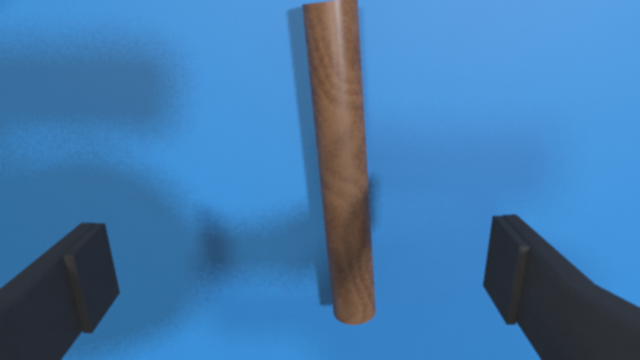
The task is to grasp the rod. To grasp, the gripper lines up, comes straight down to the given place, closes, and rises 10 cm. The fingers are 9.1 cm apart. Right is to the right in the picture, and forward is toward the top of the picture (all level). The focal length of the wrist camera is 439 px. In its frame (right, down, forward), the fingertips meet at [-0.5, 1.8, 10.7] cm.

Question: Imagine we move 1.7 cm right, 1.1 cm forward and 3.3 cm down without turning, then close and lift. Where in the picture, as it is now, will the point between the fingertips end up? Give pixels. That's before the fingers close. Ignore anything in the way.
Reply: [357, 165]

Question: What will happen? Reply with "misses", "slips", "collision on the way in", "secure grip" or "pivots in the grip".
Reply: misses
